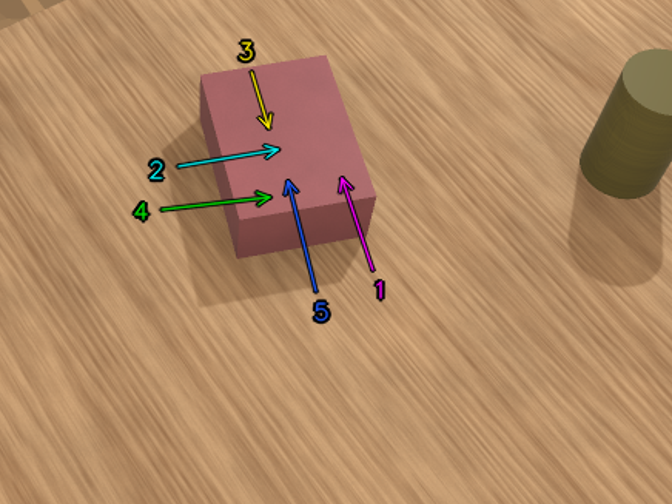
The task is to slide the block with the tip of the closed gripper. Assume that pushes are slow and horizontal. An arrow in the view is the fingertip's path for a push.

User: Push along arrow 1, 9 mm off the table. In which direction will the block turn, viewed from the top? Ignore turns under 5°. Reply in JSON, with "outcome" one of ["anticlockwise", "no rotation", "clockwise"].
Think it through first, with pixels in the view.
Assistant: The push goes from (372, 270) to (342, 178).
In the view, it goes mostly up.
The center of mass is at (282, 154). Projected to the push's height, it's at (281, 163).
The push's line passes right of the center of mass.
Pushing up, right of the center of mass, turns it counterclockwise.
Answer: {"outcome": "anticlockwise"}
